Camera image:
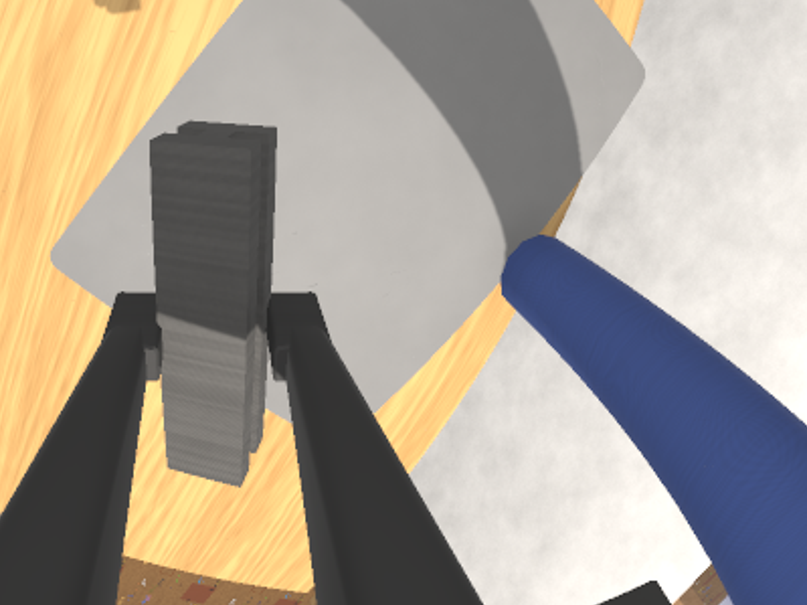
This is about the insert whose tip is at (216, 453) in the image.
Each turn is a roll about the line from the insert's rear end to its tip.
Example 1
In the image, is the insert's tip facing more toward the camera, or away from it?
away
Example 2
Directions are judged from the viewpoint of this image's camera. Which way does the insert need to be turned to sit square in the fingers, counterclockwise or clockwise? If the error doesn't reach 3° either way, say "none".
counterclockwise
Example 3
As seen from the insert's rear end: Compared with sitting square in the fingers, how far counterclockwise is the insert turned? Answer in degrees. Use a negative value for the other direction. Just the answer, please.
-20
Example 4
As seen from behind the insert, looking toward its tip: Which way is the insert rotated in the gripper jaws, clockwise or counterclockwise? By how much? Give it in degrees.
clockwise, 20°
